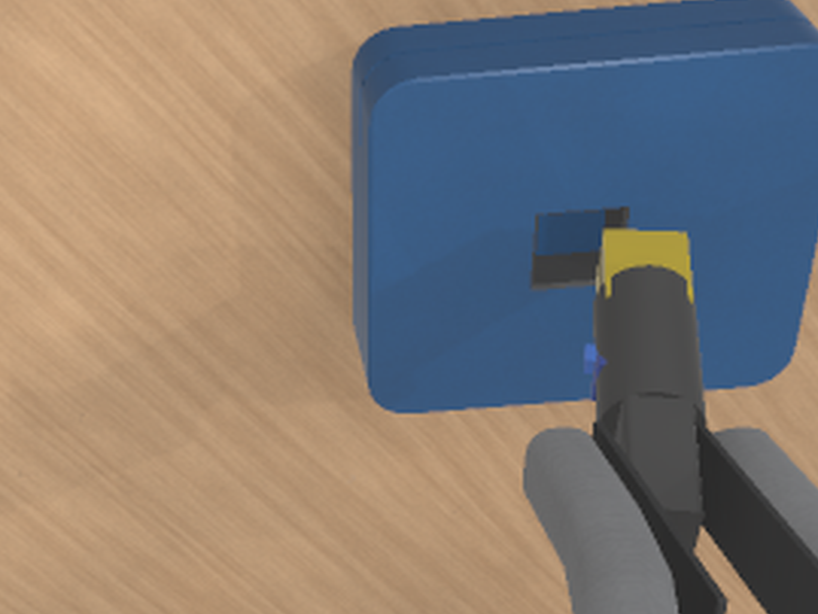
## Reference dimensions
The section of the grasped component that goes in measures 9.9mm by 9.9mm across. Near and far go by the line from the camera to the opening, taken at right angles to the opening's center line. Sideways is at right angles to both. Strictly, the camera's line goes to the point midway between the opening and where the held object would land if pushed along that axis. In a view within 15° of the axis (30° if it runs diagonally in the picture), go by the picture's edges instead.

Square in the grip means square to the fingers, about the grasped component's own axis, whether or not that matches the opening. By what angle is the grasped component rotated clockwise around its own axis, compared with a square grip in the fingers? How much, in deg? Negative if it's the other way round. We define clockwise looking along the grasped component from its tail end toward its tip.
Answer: -8
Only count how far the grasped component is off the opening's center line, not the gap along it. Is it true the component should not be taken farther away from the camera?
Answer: No
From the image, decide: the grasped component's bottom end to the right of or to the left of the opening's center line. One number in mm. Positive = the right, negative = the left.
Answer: 6.4
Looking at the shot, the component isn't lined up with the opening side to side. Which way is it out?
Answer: Right
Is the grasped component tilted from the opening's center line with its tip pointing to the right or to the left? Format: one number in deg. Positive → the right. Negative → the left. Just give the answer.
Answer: 17
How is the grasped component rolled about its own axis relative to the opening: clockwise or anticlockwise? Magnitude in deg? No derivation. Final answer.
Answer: 1 degree anticlockwise
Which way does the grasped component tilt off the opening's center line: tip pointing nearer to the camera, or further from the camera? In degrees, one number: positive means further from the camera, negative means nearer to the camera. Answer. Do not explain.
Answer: -6
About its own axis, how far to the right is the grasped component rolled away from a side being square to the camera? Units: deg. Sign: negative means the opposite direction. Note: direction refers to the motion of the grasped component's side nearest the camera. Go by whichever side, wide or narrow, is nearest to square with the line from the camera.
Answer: 9
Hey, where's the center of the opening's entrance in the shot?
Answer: (579, 249)
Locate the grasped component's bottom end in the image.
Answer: (640, 256)
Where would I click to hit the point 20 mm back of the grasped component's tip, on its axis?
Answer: (648, 379)
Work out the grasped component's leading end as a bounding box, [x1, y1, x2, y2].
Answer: [597, 229, 684, 283]
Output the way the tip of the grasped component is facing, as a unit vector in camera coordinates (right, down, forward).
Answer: [0.19, -0.73, 0.65]
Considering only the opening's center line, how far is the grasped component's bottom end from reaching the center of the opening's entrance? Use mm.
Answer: 10.5 mm
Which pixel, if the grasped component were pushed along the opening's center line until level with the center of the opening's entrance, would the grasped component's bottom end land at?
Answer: (616, 213)
